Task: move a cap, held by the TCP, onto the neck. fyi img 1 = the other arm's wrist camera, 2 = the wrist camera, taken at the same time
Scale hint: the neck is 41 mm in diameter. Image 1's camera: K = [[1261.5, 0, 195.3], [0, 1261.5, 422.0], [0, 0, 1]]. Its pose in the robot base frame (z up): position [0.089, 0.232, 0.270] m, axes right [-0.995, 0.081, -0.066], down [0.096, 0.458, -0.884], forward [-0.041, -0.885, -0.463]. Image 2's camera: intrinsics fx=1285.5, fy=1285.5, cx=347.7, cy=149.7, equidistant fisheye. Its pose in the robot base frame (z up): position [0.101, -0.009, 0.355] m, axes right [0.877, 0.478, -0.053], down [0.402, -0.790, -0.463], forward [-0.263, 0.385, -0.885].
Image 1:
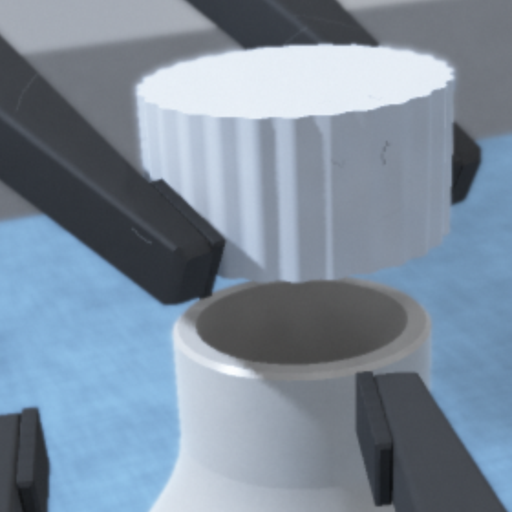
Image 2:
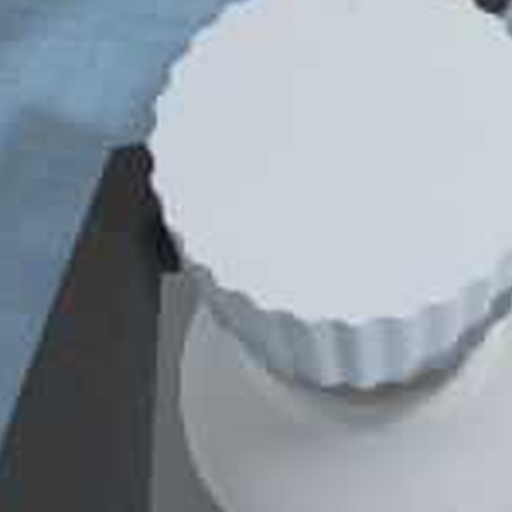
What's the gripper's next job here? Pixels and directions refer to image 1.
It's lined up and straight, so guide it straight on.
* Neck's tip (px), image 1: (300, 319)
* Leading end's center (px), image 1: (297, 227)
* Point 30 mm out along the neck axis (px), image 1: (295, 132)
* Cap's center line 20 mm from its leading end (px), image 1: (294, 96)
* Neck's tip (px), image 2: (364, 262)
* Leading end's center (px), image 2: (359, 216)
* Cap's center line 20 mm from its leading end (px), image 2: (351, 143)
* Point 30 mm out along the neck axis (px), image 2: (354, 164)
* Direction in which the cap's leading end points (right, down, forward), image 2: [0.05, 0.46, 0.88]
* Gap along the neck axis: 15.3 mm
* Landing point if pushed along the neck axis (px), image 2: (364, 262)
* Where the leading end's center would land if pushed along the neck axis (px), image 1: (300, 319)
